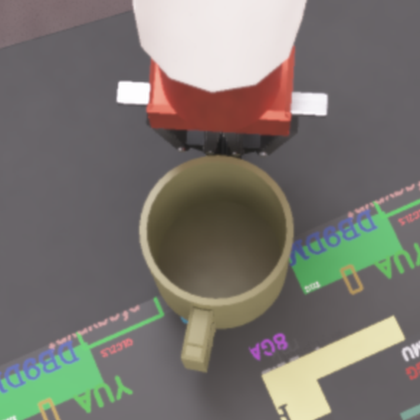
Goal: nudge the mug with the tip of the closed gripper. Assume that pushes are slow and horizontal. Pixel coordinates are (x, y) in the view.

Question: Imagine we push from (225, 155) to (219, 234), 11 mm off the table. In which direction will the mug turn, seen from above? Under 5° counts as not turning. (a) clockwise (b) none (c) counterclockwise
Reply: b
